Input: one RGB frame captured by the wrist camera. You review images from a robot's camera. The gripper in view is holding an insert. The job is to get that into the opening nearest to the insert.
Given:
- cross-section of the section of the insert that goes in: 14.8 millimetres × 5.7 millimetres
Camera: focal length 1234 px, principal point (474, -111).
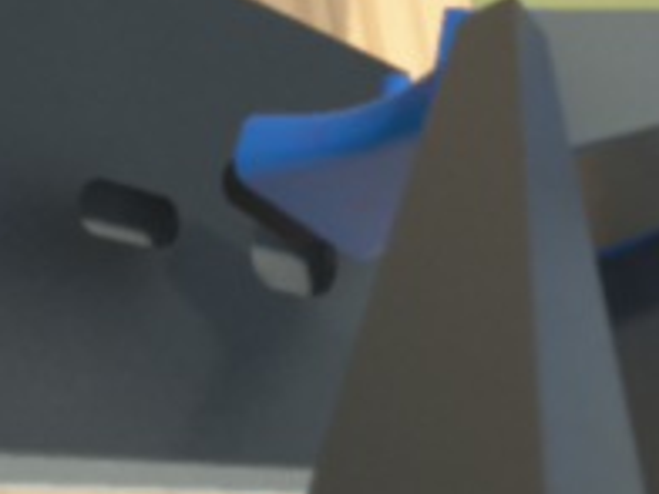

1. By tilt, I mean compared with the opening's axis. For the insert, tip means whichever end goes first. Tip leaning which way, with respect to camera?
Away from the camera.
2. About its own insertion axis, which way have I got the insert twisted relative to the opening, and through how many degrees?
Clockwise, through 15.4 degrees.
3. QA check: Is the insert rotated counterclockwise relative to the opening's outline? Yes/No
No
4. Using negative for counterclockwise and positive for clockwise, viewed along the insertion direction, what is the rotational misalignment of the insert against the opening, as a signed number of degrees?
+15.4°
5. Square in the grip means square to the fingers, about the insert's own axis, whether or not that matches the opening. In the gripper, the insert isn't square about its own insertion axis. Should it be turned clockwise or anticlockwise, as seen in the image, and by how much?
clockwise, 11.3°
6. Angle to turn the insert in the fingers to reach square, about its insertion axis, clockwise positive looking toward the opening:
+11.3°
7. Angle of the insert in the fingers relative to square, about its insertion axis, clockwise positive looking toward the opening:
-11.3°
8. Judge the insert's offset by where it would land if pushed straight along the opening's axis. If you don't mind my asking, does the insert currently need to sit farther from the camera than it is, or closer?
closer
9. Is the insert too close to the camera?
No.
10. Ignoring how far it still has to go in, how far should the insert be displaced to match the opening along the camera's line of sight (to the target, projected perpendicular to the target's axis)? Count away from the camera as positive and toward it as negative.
-10 mm
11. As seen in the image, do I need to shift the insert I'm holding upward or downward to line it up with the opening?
upward
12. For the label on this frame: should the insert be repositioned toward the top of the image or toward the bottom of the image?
Top
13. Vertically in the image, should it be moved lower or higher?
Higher
